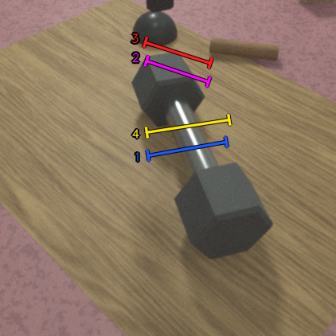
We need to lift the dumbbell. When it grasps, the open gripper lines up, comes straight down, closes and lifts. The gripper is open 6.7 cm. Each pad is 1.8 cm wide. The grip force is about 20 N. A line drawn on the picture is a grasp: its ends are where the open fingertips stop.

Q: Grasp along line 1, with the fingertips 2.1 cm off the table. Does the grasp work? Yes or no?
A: Yes
